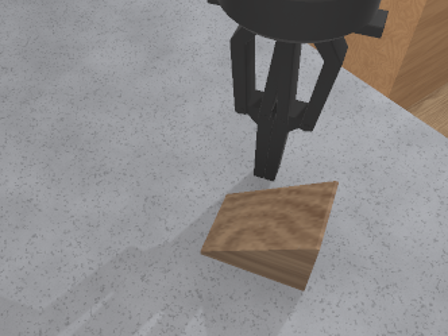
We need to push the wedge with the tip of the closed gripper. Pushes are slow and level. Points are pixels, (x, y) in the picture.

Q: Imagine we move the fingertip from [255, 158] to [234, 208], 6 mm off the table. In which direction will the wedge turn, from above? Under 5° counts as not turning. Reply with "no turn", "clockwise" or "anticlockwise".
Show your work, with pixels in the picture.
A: In the picture, it goes mostly down.
The center of mass is at [280, 231]. Projected to the push's height, it's at [278, 240].
The push's line passes left of the center of mass.
Pushing down, left of the center of mass, turns it counterclockwise.
Answer: anticlockwise
